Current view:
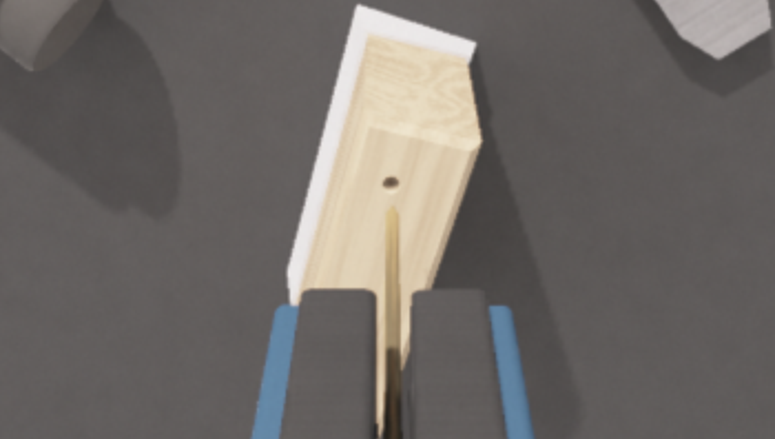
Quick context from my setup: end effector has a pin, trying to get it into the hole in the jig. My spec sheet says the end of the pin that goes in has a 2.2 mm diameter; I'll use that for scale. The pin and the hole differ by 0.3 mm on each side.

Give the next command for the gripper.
It's lined up and straight, so slide it straight in.
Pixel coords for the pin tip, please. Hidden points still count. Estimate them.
(392, 205)
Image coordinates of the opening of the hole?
(391, 184)
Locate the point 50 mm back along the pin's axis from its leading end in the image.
(392, 421)
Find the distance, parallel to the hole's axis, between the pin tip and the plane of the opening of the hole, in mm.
6.7 mm
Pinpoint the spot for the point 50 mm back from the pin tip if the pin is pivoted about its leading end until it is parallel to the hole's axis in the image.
(391, 421)
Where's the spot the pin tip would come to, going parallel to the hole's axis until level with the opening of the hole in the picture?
(392, 185)
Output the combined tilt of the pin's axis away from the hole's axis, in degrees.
0°
